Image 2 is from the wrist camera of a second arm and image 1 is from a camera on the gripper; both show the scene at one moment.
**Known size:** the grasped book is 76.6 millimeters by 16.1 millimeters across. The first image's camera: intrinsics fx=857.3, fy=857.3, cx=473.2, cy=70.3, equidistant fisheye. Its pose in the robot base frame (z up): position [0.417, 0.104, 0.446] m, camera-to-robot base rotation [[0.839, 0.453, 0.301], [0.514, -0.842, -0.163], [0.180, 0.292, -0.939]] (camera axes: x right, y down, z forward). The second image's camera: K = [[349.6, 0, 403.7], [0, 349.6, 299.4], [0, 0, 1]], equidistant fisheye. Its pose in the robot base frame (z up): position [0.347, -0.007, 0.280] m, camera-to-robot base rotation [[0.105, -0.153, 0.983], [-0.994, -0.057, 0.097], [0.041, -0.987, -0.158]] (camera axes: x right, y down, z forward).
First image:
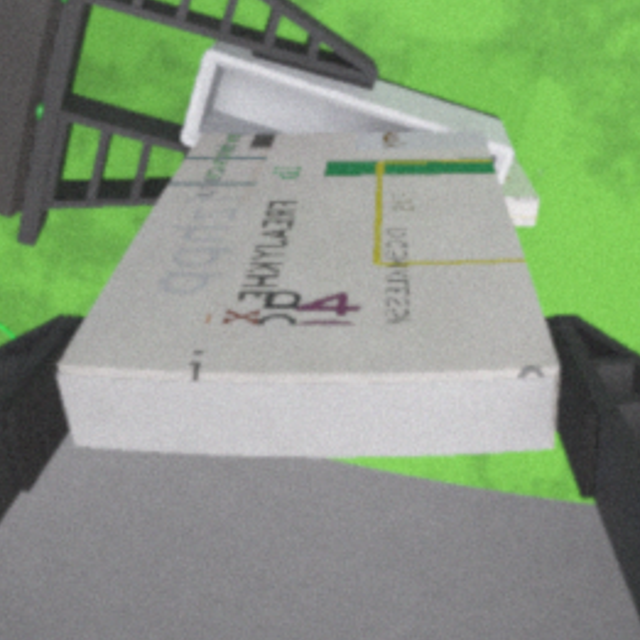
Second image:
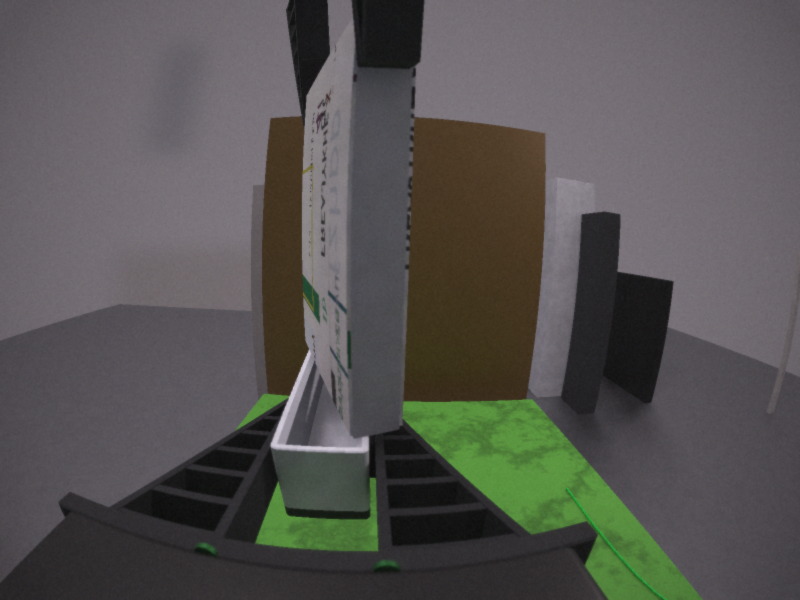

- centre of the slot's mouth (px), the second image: x=333, y=377
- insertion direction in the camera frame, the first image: [-0.09, -0.25, 0.96]
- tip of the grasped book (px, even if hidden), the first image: x=342, y=159
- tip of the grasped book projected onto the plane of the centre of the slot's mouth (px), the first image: x=342, y=159
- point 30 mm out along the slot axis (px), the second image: x=330, y=301
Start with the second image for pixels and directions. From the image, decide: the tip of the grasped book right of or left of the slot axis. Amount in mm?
right, 3.6 mm
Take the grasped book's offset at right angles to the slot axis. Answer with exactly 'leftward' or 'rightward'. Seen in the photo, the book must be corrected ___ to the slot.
leftward
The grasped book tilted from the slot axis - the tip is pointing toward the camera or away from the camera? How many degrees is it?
0.0°
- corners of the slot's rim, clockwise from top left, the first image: x=214, y=65, x=498, y=158, x=473, y=222, x=195, y=134
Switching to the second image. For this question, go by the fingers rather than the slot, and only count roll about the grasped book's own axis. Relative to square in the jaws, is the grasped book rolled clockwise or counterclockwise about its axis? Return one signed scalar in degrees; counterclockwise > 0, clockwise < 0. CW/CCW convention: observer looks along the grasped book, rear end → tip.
0.0
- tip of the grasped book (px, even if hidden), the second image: x=342, y=376
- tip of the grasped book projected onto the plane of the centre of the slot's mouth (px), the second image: x=342, y=377
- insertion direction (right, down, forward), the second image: [-0.04, 0.97, 0.26]
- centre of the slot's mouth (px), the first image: x=346, y=147
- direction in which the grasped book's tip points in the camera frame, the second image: [-0.04, 0.97, 0.26]
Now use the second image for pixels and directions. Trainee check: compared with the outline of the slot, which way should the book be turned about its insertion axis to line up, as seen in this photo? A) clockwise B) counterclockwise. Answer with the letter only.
A
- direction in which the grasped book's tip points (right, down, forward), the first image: [-0.09, -0.25, 0.96]
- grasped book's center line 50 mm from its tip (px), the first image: x=330, y=238
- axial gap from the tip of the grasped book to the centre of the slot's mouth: 0.2 mm
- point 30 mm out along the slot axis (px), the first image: x=340, y=189
